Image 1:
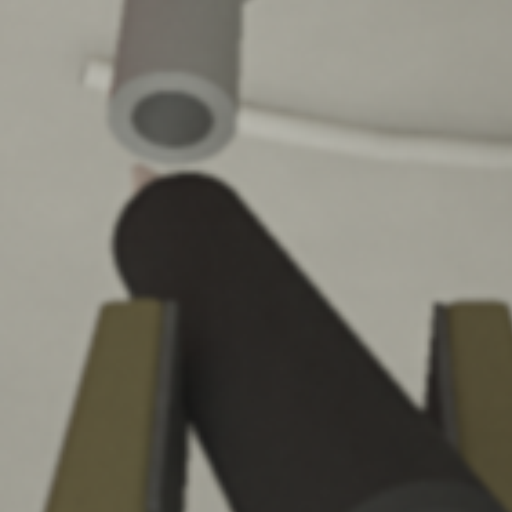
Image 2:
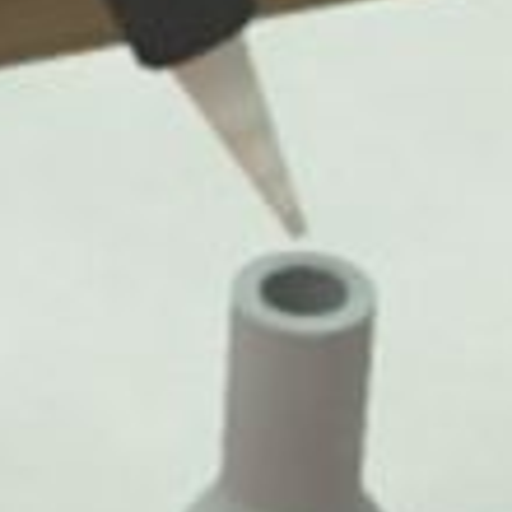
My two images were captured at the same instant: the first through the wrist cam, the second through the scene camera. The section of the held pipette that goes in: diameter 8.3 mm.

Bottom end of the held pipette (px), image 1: [138, 170]
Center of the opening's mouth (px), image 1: [172, 120]
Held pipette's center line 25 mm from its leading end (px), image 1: [191, 252]
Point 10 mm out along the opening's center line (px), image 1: [165, 190]
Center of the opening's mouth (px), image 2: [303, 291]
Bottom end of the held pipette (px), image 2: [301, 236]
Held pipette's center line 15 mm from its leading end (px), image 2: [230, 98]
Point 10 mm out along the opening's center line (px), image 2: [309, 203]
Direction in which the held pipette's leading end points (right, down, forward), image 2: [0.45, 0.87, 0.19]
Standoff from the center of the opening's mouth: 8.1 mm
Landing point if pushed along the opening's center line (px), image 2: [296, 307]
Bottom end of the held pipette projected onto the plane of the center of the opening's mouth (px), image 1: [145, 114]
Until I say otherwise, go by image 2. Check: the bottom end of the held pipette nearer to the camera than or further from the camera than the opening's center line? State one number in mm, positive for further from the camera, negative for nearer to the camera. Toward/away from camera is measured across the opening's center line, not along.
-2.9
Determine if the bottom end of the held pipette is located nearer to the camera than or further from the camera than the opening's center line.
Nearer
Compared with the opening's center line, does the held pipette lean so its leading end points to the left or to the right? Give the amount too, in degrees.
Right, 30 degrees
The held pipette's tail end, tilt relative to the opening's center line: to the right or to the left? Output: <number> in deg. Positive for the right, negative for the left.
-30
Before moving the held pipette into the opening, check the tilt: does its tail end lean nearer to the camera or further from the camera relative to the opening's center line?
Further
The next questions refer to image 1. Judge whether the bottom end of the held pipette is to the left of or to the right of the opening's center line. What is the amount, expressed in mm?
Left, 2.9 mm
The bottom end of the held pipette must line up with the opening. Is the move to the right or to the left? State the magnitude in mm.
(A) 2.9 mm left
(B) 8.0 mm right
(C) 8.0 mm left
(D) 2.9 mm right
D
